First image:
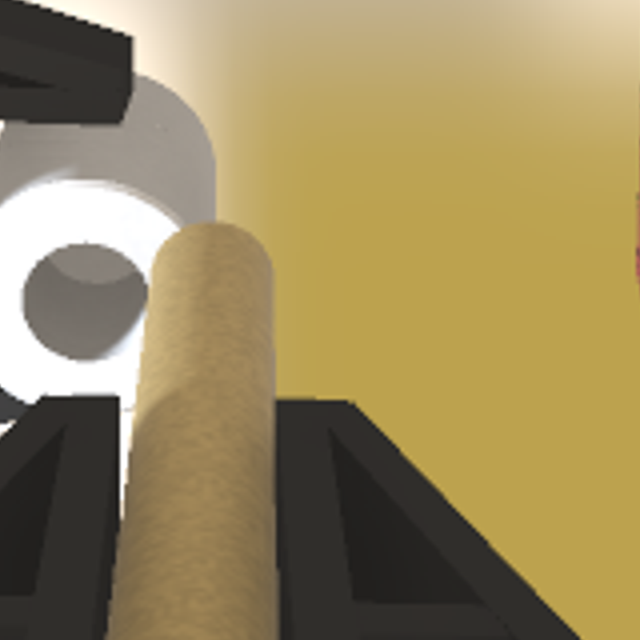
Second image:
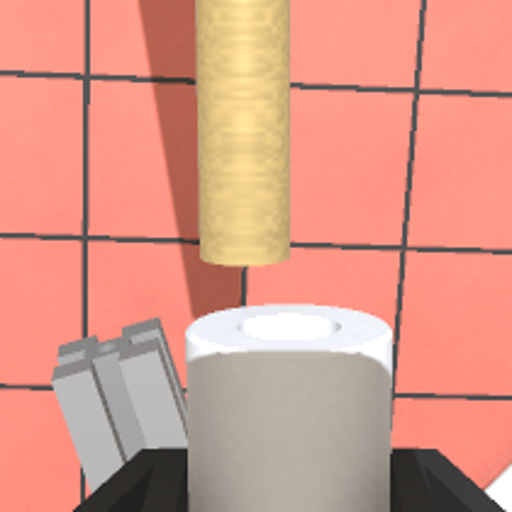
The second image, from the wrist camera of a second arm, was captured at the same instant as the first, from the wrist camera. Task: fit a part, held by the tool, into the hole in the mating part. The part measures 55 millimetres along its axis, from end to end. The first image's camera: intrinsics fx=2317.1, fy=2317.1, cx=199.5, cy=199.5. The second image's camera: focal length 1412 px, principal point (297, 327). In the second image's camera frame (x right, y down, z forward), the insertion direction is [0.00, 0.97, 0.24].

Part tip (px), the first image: (212, 279)
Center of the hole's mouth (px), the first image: (86, 303)
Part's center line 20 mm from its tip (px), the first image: (204, 420)
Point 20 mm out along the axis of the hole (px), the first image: (66, 442)
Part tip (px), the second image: (245, 256)
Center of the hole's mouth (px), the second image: (289, 326)
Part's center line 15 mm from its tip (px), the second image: (243, 79)
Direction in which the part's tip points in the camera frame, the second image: [0.00, 0.97, 0.26]
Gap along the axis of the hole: 4.2 mm
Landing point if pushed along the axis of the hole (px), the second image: (245, 304)
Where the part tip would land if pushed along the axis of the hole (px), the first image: (212, 253)

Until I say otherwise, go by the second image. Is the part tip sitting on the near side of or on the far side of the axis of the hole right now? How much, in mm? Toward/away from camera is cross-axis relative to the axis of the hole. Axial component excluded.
8.1 mm to the far side

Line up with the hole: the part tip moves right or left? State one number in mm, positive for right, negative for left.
3.6
